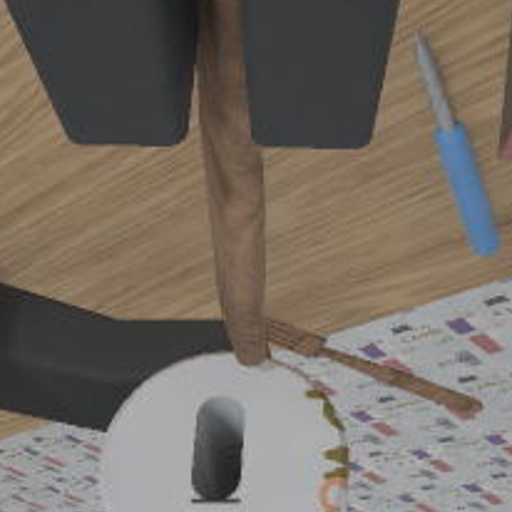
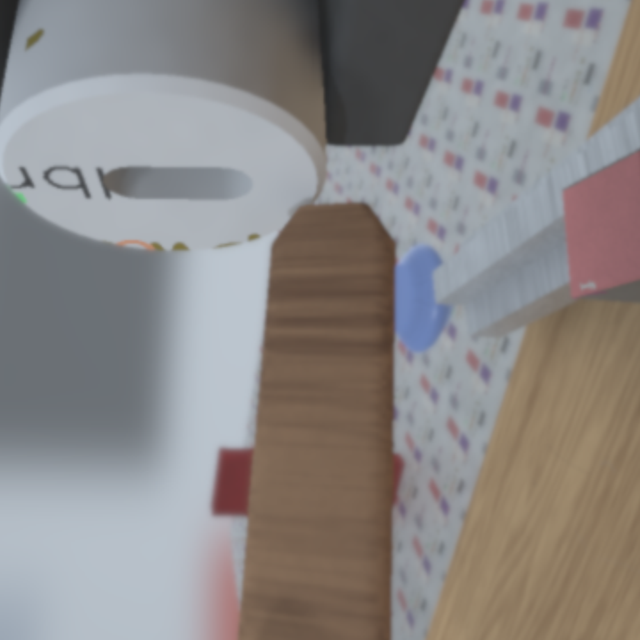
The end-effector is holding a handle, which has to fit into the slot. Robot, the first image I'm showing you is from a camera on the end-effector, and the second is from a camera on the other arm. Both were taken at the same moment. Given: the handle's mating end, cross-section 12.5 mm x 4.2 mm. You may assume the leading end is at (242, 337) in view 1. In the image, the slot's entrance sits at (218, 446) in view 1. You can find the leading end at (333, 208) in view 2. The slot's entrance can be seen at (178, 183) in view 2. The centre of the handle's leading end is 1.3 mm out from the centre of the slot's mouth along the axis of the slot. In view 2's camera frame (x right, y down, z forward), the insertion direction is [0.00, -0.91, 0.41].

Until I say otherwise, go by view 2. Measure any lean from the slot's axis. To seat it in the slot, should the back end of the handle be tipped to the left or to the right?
right
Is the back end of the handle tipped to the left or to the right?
left
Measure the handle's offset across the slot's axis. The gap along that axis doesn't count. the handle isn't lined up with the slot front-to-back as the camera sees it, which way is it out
back, away from the camera
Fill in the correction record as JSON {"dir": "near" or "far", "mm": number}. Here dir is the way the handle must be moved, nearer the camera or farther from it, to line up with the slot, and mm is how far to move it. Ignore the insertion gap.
{"dir": "near", "mm": 2.9}
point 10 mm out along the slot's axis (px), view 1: (211, 413)
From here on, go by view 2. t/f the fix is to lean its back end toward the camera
true
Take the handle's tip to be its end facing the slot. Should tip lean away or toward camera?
away
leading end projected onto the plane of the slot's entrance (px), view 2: (333, 197)
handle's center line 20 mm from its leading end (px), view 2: (324, 407)
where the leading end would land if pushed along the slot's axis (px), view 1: (243, 342)
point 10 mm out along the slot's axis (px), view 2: (173, 277)
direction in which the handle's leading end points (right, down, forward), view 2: [0.09, -0.92, 0.37]
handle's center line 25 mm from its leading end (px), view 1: (237, 246)
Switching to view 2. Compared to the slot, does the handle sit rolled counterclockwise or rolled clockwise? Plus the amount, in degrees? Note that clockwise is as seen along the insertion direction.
19° counterclockwise
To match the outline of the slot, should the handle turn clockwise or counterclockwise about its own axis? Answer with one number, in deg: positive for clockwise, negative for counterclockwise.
19
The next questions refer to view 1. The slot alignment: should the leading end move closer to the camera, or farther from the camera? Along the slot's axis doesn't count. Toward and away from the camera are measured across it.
closer
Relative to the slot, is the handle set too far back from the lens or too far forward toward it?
Too far back from the lens, 14.8 mm.
